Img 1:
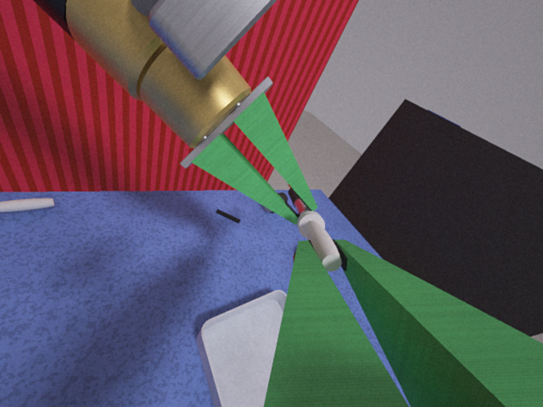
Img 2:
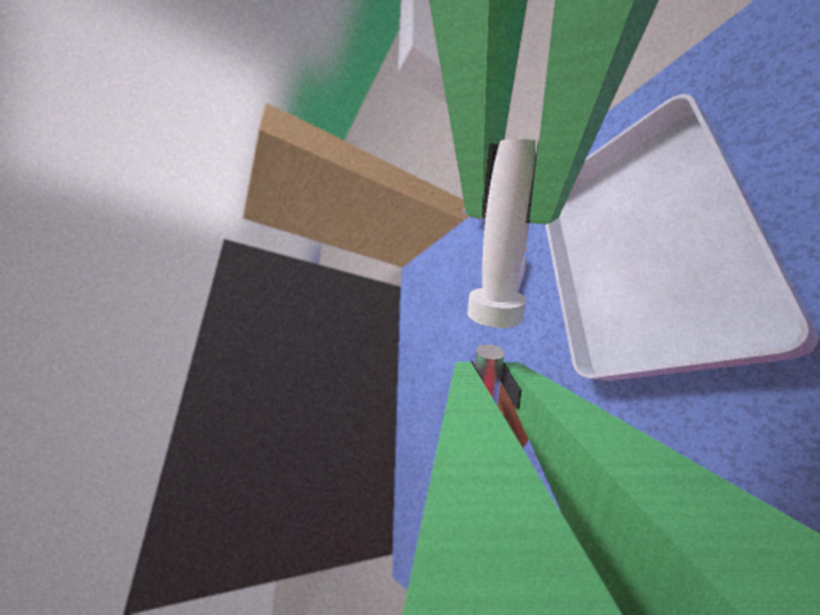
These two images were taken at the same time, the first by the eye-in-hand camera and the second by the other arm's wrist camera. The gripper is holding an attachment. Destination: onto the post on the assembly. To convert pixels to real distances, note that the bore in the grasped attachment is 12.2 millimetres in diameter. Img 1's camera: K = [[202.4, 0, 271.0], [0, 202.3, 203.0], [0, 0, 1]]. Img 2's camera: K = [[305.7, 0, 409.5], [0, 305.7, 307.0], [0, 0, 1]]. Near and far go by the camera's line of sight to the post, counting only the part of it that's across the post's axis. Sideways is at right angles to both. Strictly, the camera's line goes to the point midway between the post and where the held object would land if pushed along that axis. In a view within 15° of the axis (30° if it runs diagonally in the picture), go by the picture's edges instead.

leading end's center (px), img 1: (309, 222)
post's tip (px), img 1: (306, 216)
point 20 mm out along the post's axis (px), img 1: (310, 224)
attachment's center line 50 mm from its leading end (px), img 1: (326, 252)
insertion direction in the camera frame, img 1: [-0.02, -0.27, 0.96]
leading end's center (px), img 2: (494, 315)
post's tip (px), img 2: (490, 351)
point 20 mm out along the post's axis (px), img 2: (496, 307)
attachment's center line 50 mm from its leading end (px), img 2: (512, 179)
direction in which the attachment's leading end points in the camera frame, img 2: [-0.01, 0.92, 0.40]
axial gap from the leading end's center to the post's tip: 16.4 mm
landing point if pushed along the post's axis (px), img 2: (490, 351)
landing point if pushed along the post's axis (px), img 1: (306, 216)
